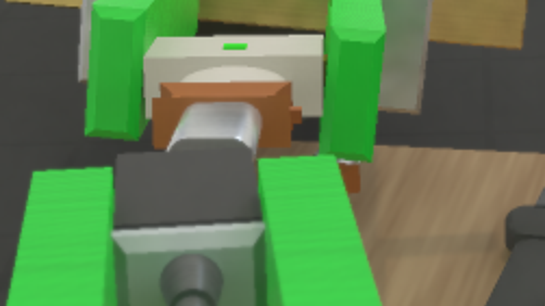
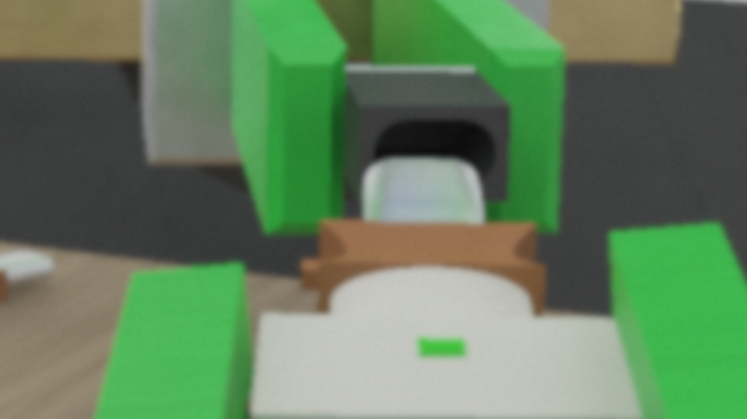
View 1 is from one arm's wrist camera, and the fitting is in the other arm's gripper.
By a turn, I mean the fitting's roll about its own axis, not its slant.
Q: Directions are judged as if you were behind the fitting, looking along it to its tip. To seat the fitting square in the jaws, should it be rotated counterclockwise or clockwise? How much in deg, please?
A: Counterclockwise, 6.2°
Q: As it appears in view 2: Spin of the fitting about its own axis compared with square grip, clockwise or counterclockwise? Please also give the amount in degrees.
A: Clockwise, 6.2°
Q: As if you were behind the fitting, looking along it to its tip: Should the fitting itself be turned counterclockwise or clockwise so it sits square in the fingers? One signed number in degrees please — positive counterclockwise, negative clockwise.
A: +6.2
